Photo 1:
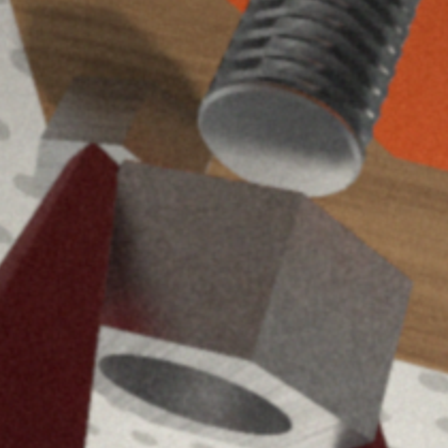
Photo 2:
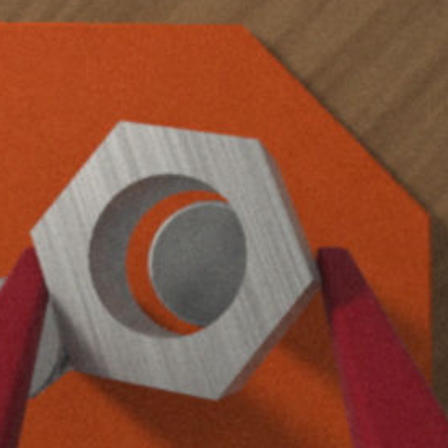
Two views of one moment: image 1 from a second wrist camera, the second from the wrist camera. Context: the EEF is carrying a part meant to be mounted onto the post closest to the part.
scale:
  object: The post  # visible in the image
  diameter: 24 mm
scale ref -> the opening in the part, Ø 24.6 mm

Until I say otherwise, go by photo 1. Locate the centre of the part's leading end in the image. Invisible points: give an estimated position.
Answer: [243, 244]
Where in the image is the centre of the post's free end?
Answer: [277, 146]
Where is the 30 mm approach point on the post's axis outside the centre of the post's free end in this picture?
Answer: [199, 337]
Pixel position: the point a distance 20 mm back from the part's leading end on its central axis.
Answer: [195, 393]
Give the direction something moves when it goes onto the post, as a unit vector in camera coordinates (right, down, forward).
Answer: [0.33, -0.73, 0.59]
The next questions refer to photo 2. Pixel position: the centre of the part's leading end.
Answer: [194, 262]
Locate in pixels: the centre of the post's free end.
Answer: [209, 264]
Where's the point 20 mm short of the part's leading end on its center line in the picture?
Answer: [166, 254]
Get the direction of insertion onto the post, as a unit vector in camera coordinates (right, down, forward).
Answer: [0.09, 0.12, 0.99]
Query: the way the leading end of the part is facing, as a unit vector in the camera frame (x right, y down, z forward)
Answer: [0.22, 0.21, 0.95]
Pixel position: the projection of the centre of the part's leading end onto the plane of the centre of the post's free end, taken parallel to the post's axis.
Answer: [201, 258]
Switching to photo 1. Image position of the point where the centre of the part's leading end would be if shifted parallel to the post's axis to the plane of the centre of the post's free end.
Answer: [279, 154]
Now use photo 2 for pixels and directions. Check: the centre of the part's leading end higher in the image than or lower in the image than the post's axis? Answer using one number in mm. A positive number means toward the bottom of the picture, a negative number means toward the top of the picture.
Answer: -1
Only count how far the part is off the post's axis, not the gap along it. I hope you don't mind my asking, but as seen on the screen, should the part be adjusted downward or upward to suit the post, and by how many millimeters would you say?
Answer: Downward, 1 mm
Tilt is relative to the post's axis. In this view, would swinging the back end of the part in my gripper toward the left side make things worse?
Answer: Yes
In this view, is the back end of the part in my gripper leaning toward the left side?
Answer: Yes
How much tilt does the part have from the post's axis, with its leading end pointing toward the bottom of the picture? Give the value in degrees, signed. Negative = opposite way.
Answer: 5.7
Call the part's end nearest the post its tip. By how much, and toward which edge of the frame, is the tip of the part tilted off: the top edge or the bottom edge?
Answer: 5.7° toward the bottom edge
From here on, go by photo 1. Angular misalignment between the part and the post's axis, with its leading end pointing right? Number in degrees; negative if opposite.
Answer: -3.7
